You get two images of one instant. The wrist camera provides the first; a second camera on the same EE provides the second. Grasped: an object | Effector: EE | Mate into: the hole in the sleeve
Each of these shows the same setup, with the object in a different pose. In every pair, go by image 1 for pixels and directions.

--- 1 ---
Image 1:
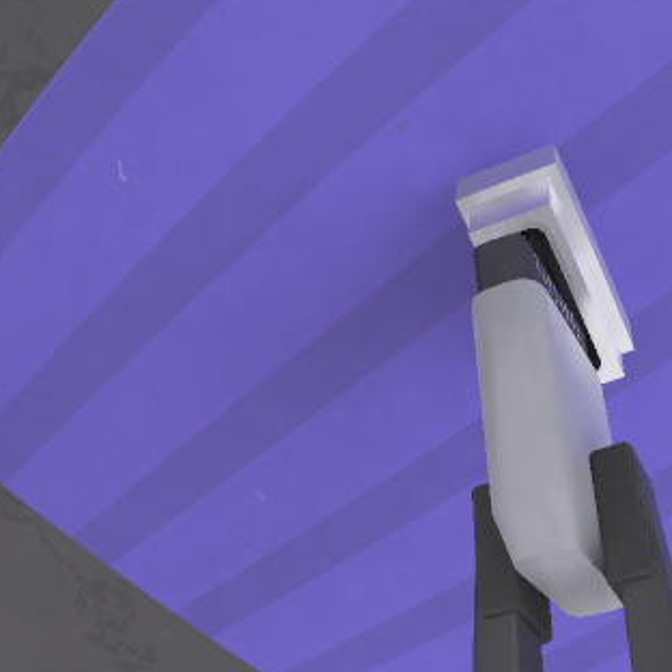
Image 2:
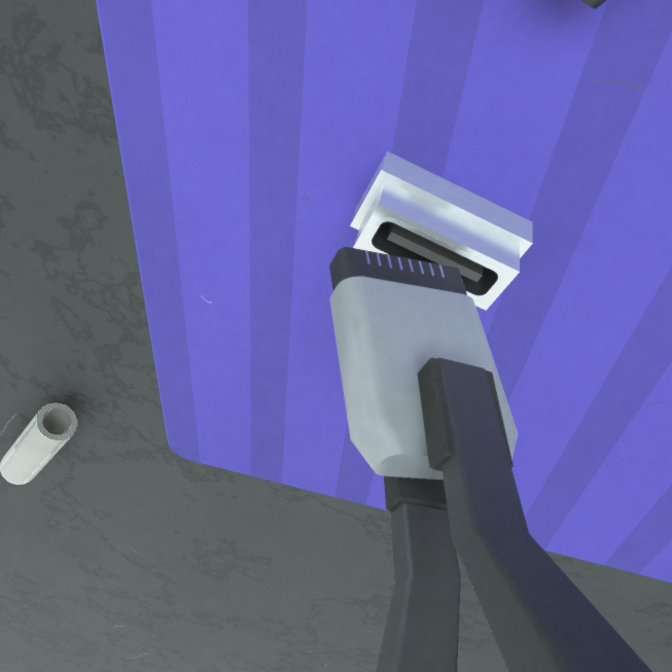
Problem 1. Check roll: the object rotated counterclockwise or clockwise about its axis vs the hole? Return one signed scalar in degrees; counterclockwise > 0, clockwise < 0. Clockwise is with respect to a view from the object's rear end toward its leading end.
1
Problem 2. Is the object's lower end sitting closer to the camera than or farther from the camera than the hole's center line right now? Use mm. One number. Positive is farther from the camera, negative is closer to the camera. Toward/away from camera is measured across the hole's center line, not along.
-7.8
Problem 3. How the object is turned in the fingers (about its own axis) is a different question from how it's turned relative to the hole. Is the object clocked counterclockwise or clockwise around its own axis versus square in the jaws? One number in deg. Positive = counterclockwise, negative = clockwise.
0
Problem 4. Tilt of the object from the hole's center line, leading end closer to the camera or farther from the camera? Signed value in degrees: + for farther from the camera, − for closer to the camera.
-20

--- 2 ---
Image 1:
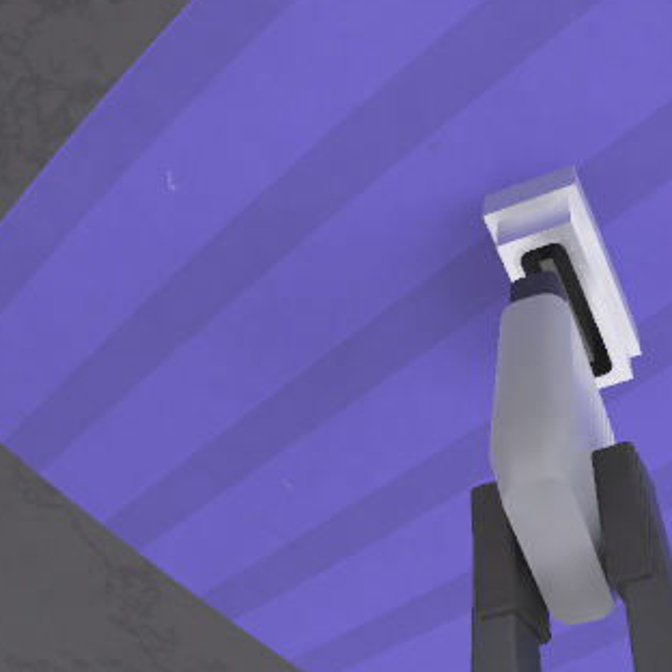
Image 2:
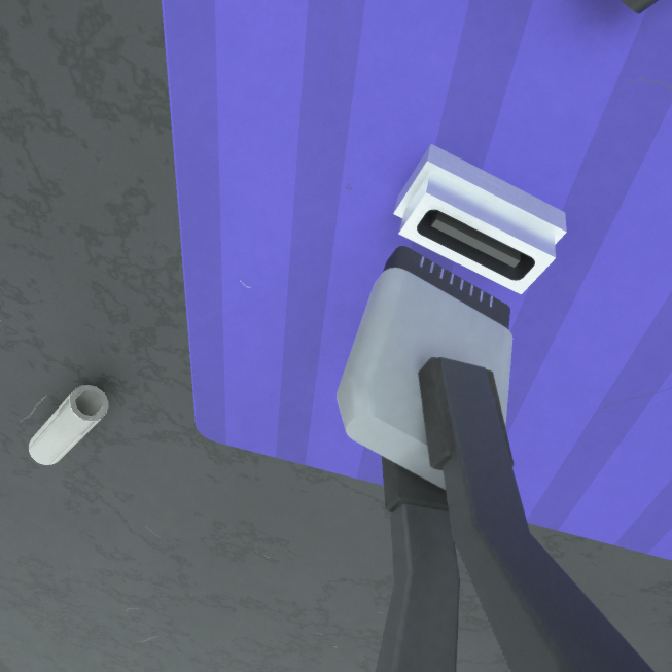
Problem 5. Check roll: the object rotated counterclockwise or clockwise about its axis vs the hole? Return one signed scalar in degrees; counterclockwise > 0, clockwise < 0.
-3
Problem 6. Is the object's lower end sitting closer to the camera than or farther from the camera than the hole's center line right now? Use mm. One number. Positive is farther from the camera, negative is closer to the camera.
-5.3
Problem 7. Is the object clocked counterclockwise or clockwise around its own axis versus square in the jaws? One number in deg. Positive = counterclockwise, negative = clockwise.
-4
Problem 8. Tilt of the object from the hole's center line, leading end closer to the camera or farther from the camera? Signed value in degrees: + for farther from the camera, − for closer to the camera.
3

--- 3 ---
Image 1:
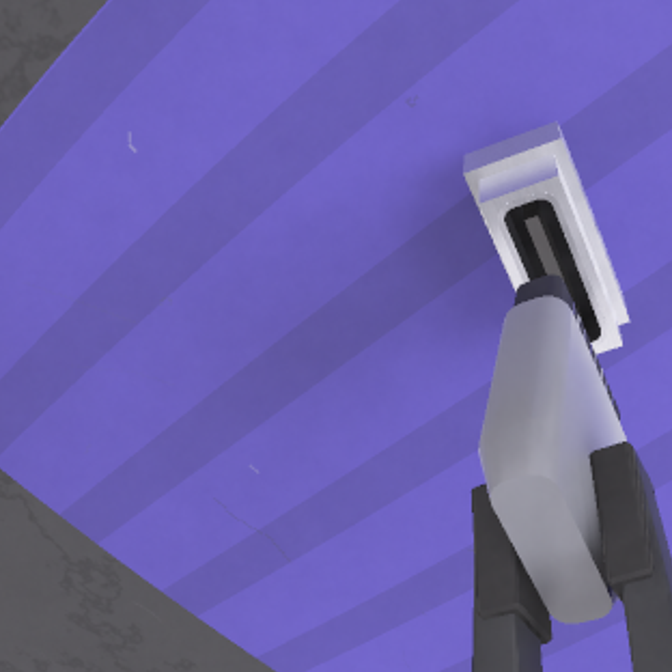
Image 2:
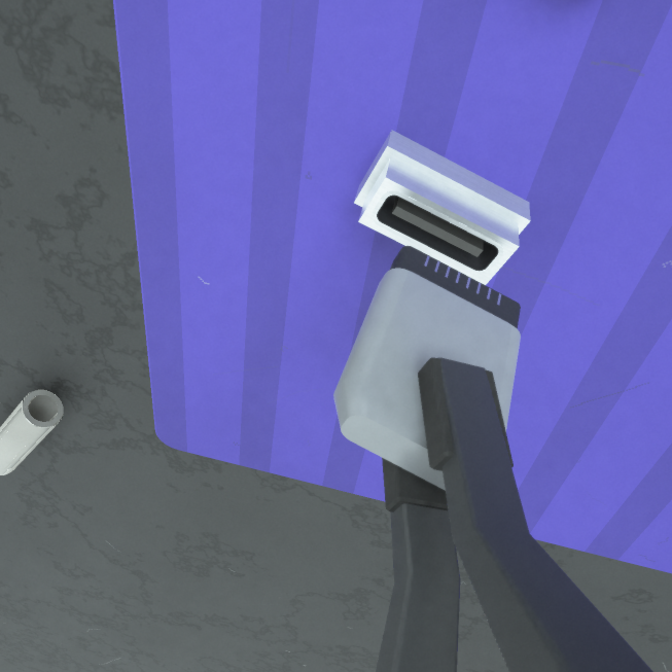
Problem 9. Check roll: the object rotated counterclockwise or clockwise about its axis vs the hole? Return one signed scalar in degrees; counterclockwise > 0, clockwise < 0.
3
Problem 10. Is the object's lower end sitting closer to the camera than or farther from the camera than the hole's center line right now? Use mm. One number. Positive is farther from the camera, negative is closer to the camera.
6.0
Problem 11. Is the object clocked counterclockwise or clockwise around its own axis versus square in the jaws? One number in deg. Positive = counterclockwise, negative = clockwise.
0
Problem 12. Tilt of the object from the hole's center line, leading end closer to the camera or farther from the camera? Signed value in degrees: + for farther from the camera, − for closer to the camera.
4
